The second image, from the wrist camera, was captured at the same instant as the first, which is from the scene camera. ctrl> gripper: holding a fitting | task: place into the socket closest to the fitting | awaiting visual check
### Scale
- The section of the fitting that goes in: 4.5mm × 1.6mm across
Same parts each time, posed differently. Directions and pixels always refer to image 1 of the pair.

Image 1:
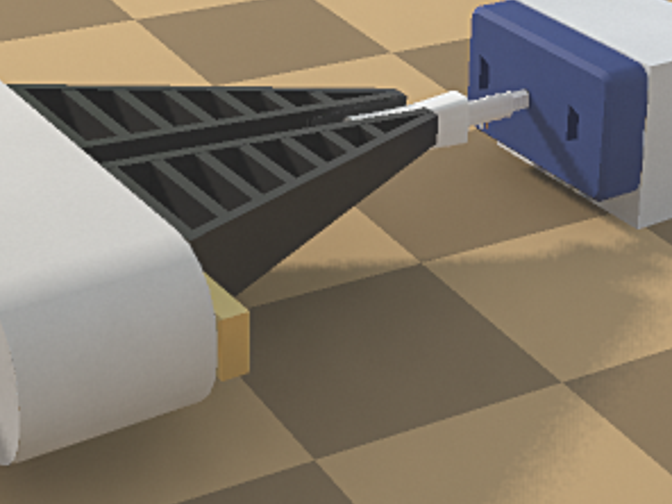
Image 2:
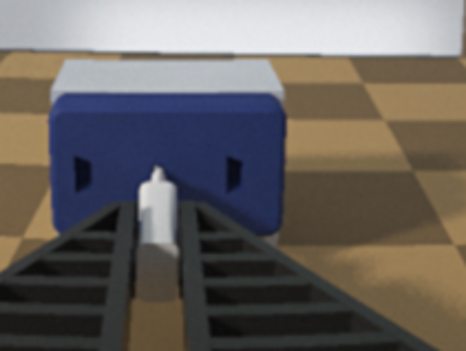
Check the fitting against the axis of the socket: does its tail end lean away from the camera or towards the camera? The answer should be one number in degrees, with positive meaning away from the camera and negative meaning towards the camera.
0.0
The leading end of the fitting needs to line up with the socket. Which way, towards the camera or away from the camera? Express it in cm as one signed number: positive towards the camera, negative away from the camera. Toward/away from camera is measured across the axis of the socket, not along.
0.00
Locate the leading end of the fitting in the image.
(526,99)
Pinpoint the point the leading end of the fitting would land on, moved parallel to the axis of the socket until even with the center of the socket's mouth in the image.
(527,99)

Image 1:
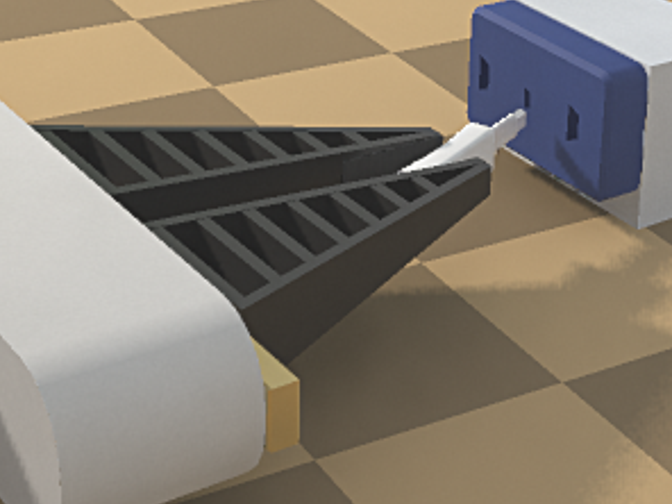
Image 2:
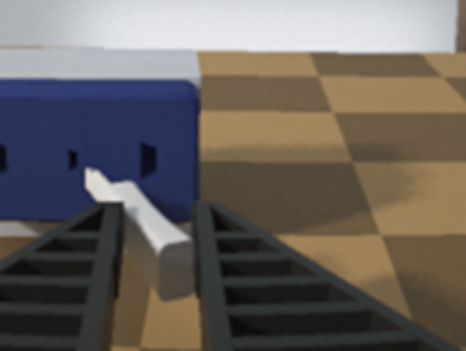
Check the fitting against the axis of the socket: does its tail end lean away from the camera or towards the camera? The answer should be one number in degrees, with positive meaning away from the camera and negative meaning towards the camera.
-19.7
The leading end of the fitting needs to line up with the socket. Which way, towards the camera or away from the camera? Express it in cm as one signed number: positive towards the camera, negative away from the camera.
-0.23
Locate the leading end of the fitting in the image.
(523,118)
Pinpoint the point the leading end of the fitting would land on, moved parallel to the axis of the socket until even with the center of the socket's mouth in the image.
(537,114)

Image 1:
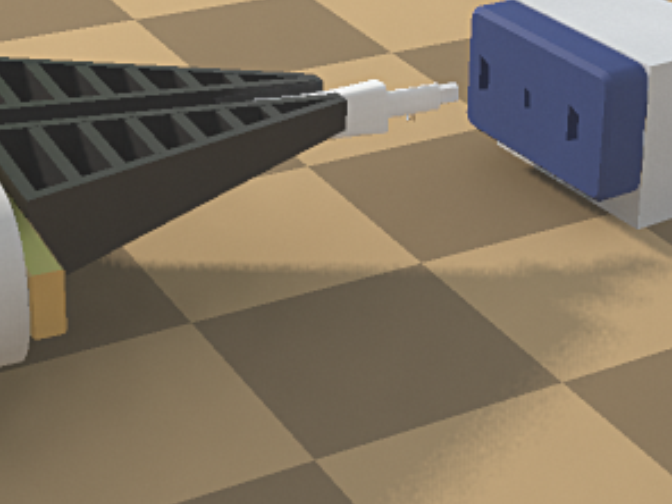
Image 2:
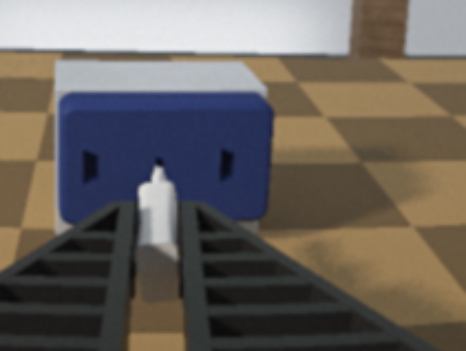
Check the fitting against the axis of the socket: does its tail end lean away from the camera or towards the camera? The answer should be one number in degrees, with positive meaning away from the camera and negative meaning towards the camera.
+6.6
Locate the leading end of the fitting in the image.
(457,92)
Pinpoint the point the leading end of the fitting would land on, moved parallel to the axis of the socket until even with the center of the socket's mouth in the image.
(521,76)

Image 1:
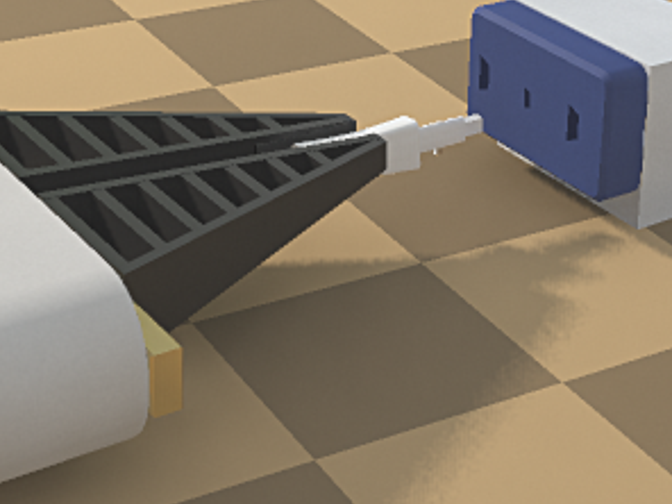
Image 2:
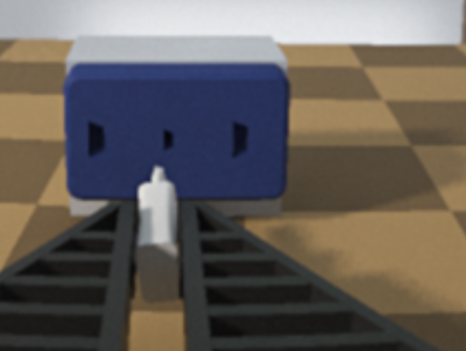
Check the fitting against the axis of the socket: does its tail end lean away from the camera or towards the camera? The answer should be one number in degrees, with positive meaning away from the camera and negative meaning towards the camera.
0.0
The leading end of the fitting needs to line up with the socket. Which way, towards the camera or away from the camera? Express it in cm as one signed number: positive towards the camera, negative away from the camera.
+0.38
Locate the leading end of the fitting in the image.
(480,124)
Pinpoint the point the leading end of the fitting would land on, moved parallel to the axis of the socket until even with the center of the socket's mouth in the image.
(521,113)

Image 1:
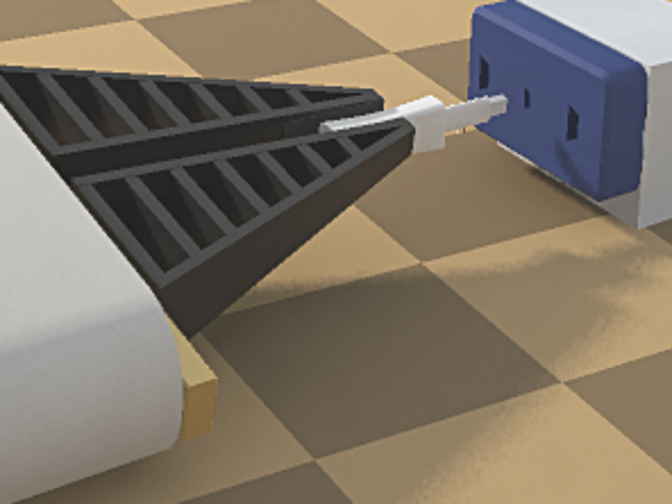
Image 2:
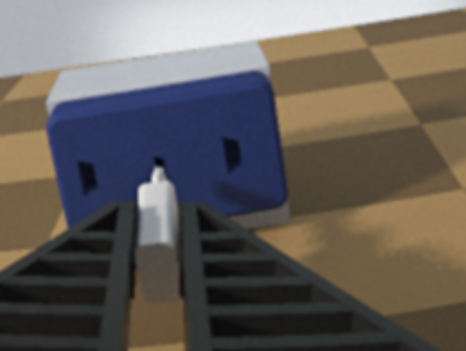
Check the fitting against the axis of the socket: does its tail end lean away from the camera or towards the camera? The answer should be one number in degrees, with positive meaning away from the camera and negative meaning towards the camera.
0.0
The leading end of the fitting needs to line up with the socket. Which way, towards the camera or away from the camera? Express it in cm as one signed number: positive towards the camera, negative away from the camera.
-0.02
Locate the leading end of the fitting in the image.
(504,104)
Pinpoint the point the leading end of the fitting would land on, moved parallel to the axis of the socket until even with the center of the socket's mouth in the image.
(527,98)
